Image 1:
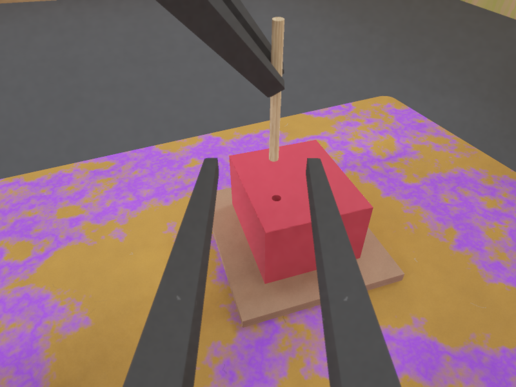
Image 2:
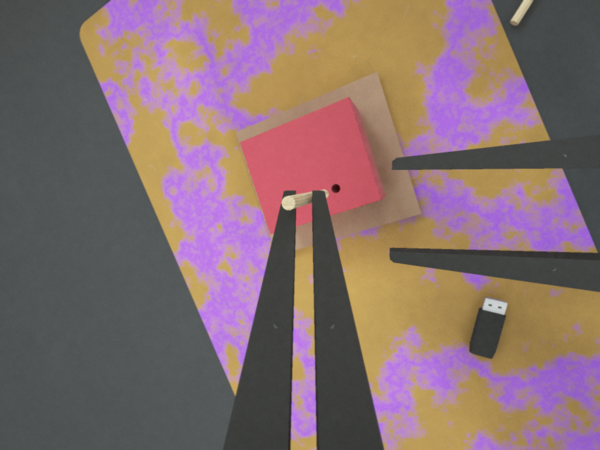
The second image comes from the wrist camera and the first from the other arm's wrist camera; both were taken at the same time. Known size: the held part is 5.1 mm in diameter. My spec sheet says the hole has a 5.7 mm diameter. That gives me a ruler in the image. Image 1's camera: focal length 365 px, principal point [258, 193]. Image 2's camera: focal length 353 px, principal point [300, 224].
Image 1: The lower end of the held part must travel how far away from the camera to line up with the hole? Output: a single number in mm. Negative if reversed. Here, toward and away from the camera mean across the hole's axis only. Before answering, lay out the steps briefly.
Tip at [273, 158], hole at [276, 198]
Gap along the axis ≈ 27.1 mm
Pushed straight in, it lands at [272, 196]
Its miss has a component of 1.4 px further from the camera
Scale that way ≈ 1.1 px/mm
Offset = 1.4 / 1.1 = 1.3 mm
Answer: -1.3

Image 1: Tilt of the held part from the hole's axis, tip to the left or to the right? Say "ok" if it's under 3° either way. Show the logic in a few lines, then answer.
Tip at [273, 158]
50 mm back along its center line: [276, 69]
If it were straight, that would be at [275, 67]
The difference has a component of 0.7 px to the right
At about 2.2 px/mm, that's 0.7 / 2.2 = 0.3 mm
Its tail end leans asin(0.3 / 50) = 0° that way
Answer: ok

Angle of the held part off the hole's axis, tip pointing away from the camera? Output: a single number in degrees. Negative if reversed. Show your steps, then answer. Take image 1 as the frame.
If it were straight, the held part would be seen about 56° from end-on
It's seen about 53° from end-on
Its tail end leans 56 - 53 = 3° nearer to the camera, so its tip points further from the camera
Answer: +3
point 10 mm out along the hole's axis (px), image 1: [276, 184]
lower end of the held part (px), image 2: [324, 194]
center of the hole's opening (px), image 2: [335, 188]
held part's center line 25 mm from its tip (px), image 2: [314, 196]
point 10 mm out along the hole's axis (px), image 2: [332, 189]
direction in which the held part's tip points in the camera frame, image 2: [0.25, -0.13, 0.96]
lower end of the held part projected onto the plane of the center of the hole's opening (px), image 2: [333, 192]

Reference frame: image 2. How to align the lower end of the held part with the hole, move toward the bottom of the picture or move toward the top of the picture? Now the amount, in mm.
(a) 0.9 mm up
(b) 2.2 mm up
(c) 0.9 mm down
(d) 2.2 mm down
b

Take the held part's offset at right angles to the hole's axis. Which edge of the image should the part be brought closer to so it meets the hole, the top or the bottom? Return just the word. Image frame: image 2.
top
